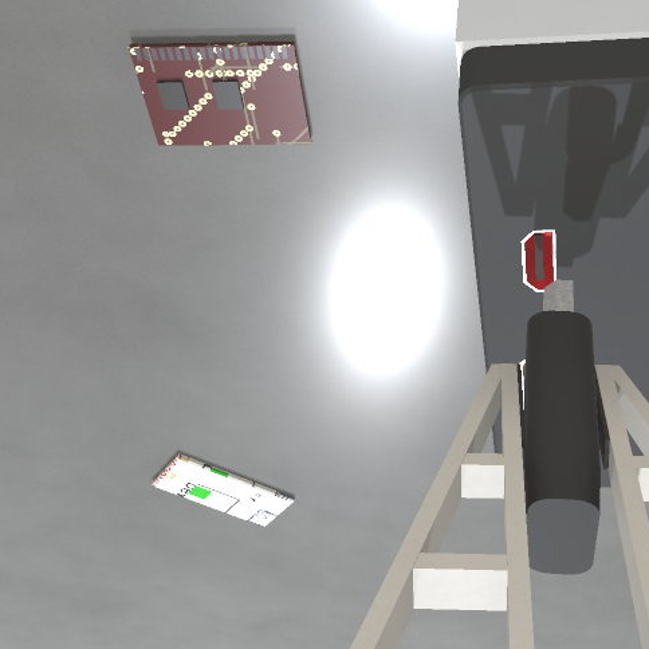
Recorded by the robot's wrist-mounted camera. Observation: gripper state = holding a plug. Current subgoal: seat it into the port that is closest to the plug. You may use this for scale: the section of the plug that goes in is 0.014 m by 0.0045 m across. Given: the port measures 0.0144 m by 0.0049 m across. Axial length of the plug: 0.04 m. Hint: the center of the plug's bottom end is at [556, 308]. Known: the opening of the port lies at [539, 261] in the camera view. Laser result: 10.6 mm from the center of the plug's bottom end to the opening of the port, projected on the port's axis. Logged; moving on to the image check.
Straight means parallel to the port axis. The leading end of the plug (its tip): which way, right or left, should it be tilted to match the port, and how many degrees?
Left, 2°

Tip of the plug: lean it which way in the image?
Left

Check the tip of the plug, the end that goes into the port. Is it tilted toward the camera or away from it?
Away from it

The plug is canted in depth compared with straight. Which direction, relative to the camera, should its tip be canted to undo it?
Toward the camera

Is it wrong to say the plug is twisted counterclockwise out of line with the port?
Yes
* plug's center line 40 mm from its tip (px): [561, 536]
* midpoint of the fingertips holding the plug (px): [555, 378]
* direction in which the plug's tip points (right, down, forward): [0.08, -0.61, 0.79]
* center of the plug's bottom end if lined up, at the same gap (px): [541, 308]
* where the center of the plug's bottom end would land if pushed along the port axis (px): [553, 261]
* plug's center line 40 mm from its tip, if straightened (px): [570, 540]
